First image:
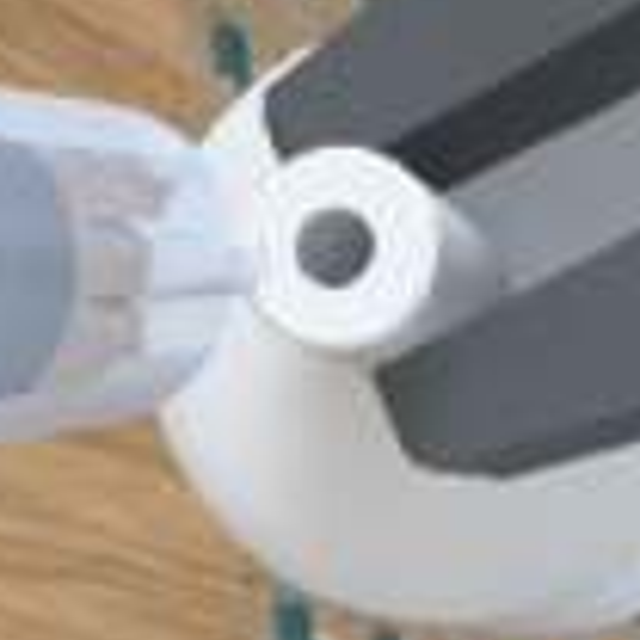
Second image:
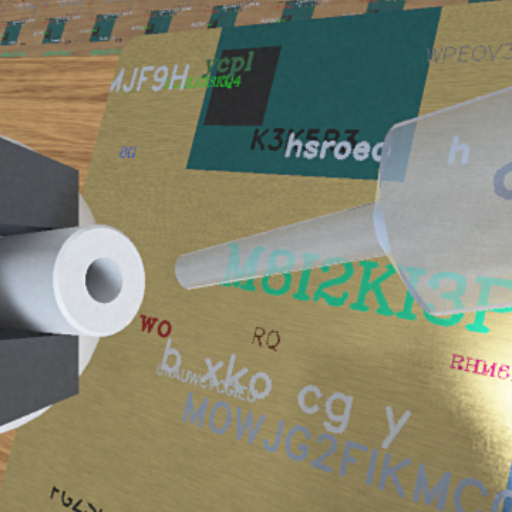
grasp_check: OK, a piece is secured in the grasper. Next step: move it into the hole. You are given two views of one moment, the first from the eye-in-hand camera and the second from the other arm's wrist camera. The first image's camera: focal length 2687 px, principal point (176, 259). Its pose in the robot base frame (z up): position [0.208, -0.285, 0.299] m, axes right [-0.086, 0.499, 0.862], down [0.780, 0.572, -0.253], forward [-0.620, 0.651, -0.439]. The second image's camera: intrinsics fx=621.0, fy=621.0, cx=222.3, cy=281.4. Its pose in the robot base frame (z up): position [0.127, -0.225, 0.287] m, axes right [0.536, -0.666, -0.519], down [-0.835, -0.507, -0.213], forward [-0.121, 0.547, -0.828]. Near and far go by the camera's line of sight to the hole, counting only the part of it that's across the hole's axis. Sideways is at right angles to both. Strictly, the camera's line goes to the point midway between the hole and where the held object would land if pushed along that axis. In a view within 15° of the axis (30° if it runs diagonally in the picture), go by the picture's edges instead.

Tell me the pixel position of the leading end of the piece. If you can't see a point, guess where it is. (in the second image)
(187, 271)
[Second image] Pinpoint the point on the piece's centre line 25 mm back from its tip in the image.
(436, 216)
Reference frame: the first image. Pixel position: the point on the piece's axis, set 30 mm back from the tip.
(38, 264)
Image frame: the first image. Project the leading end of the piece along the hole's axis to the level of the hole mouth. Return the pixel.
(284, 285)
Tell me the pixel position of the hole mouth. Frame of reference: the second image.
(104, 280)
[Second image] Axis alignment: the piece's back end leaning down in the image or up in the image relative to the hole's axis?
up
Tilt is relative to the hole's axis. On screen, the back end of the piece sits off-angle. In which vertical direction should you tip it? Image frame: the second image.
Down
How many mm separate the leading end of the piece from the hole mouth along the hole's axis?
9 mm
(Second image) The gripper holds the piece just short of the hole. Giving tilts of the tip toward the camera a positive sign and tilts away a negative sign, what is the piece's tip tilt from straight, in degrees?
+4°
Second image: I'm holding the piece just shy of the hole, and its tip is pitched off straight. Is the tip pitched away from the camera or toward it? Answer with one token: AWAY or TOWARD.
TOWARD
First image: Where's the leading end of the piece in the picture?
(240, 261)
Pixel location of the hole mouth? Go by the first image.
(334, 247)
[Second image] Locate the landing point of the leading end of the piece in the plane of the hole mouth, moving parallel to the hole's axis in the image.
(130, 273)
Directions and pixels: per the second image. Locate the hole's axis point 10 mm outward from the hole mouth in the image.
(169, 278)
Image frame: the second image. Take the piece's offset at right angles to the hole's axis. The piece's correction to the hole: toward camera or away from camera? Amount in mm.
Toward camera, 4 mm.
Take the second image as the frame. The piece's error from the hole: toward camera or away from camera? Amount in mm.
Away from camera, 4 mm.
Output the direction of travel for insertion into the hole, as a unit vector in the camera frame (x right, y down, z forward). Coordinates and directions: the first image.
[0.31, 0.15, 0.94]
